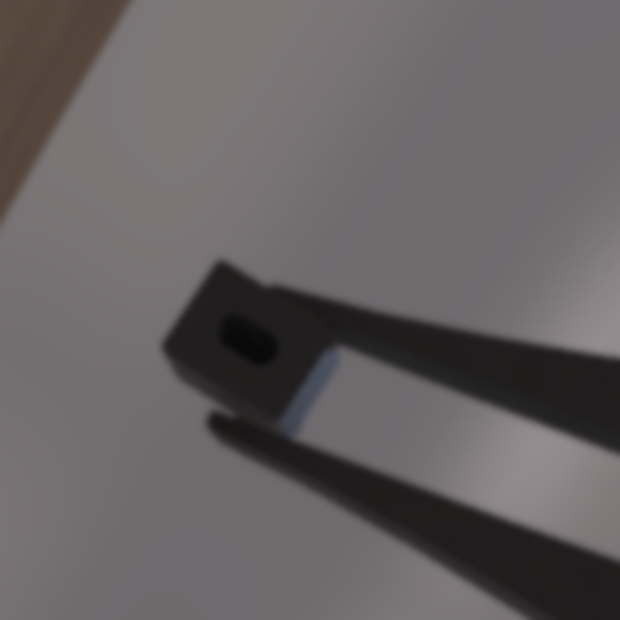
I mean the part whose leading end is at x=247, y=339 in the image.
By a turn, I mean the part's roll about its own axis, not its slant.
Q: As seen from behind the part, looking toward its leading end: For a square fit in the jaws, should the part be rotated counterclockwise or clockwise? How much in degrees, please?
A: 10 deg clockwise
